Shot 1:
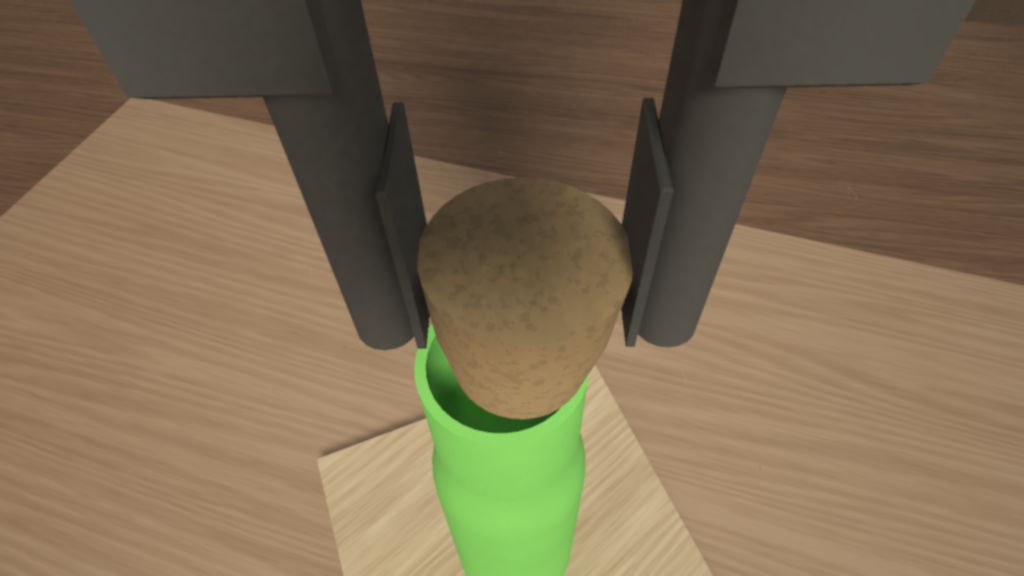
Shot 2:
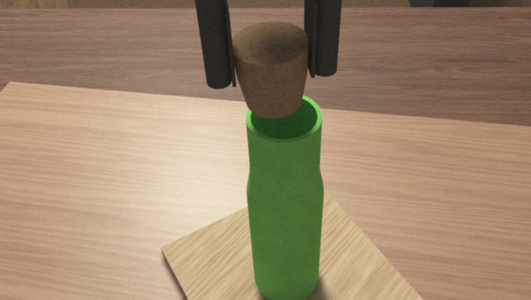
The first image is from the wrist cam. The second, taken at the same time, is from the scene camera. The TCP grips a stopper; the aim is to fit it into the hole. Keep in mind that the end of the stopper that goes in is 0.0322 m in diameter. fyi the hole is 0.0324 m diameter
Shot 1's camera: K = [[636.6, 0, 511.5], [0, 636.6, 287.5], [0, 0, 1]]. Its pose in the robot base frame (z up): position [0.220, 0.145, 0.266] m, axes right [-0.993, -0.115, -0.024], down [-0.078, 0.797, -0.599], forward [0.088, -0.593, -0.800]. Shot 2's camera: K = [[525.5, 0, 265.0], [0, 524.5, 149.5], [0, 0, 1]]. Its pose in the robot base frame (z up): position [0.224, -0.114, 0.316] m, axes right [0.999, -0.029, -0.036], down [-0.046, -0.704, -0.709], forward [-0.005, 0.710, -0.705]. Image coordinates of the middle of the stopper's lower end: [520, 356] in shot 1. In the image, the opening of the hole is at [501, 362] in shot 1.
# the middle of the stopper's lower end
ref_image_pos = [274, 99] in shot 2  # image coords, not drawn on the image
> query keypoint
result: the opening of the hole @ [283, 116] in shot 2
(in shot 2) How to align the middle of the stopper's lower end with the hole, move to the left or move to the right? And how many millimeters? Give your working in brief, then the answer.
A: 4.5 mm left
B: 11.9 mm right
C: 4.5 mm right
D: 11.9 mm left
Lower end at [274, 99], hole at [283, 116]
Gap along the axis ≈ 8.0 mm
Pushed straight in, it lands at [274, 112]
Its miss has a component of 9.2 px to the left
Scale that way ≈ 2.06 px/mm
Offset = 9.2 / 2.06 = 4.5 mm
Final answer: C

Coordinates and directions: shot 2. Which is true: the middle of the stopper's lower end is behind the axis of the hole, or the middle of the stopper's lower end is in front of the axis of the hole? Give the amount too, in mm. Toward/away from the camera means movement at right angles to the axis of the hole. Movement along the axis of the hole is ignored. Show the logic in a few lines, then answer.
Shot 2: lower end at [274, 99], hole at [283, 116]
Shot 1: lower end at [520, 356], hole at [501, 362]
Let g be the gap along the axis, d the offset away from shot 2's camera, and s the offset to the right in shot 2
s ≈ -4.5 mm
In shot 2 it looks 7.9 mm out along the axis: 0.75 g + 0.66 d + 0.01 s = 7.9
In shot 1 it looks 0.8 mm out along the axis: 0.5 g - 0.84 d + 0.19 s = 0.8
Solving: g = 8.1 mm, d = 2.8 mm
Final answer: 2.8 mm behind

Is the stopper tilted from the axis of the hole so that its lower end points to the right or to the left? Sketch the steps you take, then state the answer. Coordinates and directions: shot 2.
Lower end at [274, 99]
30 mm back along its center line: [269, 46]
If it were straight, that would be at [272, 46]
The difference has a component of 2.6 px to the left
At about 2.29 px/mm, that's 2.6 / 2.29 = 1.1 mm
Its rear end leans asin(1.1 / 30) = 2° that way, so its lower end points to the right
Final answer: Right

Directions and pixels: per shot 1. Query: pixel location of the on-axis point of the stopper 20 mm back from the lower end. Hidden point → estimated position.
[523, 298]

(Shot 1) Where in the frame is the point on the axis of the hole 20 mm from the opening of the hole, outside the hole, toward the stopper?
[498, 307]

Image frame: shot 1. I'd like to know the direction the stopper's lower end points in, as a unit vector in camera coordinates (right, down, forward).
[-0.01, 0.59, 0.80]

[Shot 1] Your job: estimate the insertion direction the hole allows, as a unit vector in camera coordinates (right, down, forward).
[0.02, 0.60, 0.80]

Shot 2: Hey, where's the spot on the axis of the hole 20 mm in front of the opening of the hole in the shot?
[283, 83]

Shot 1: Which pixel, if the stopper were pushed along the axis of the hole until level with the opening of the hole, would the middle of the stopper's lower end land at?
[520, 376]
